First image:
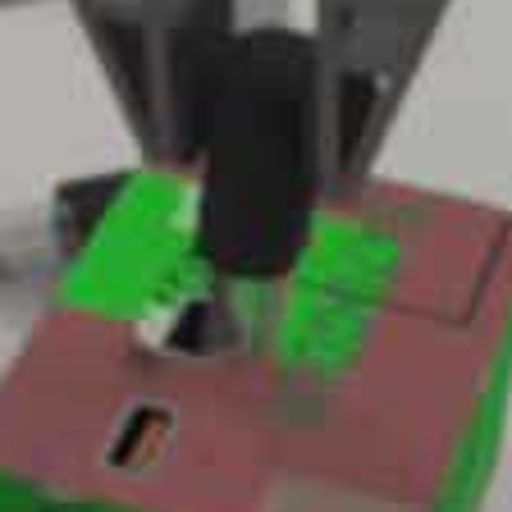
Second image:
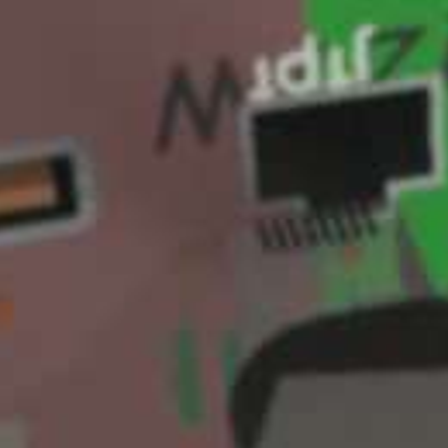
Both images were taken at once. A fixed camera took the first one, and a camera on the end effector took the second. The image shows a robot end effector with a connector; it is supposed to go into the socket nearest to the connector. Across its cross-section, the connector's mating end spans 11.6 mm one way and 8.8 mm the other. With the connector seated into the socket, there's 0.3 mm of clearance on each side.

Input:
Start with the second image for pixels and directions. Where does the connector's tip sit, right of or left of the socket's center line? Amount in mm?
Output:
Left, 4.5 mm
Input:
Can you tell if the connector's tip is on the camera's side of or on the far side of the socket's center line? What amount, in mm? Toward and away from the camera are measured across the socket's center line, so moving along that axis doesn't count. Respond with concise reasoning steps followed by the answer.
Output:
The second image: tip at [311, 250], socket at [343, 143]
The first image: tip at [238, 336], socket at [200, 328]
Let g be the gap along the axis, d the offset away from the second image's camera, and s the offset to the right in the second image
s ≈ -4.5 mm
In the second image it looks 5.8 mm out along the axis: 0.55 g + 0.83 d + 0.02 s = 5.8
In the first image it looks -0.6 mm out along the axis: 0.78 g - 0.01 d + 0.62 s = -0.6
Solving: g = 2.9 mm, d = 5.2 mm
So: Far side, 5.2 mm
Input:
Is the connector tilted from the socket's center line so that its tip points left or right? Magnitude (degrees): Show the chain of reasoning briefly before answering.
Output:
Tip at [311, 250]
10 mm back along its center line: [347, 341]
If it were straight, that would be at [342, 338]
The difference has a component of 3.7 px right
At about 15.79 px/mm, that's 3.7 / 15.79 = 0.2 mm
Its back end leans asin(0.2 / 10) = 1° that way, so its tip points left
So: Left, 1 degree
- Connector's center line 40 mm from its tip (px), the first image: [275, 78]
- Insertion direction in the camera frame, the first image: [-0.06, 0.82, 0.57]
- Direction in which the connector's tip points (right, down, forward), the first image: [-0.10, 0.83, 0.56]
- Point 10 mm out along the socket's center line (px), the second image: [376, 225]
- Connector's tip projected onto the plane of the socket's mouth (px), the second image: [303, 227]
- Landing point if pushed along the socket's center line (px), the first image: [236, 352]
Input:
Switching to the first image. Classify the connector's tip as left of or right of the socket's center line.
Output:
Right
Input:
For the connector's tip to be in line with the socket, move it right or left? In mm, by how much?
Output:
Left, 5.1 mm
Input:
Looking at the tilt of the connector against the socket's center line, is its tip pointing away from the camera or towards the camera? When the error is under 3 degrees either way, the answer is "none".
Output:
none
